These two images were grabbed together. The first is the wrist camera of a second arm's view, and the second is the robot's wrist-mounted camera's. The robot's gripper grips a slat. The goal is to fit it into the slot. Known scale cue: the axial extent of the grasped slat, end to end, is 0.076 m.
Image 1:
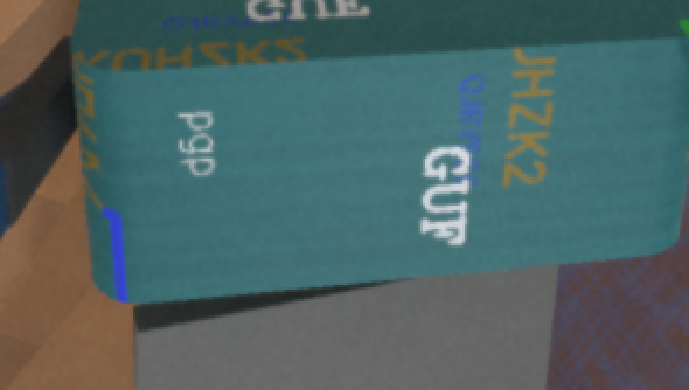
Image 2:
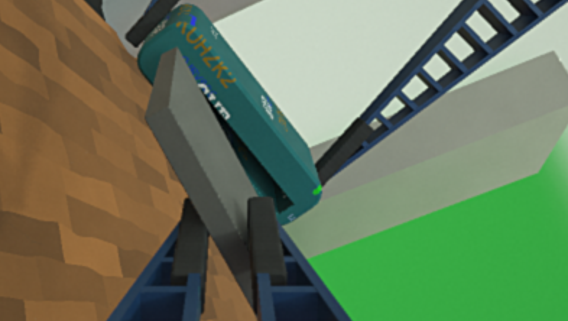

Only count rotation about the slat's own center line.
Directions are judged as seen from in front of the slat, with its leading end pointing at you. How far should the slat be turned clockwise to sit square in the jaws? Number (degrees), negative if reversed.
-27
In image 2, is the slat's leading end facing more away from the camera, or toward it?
away
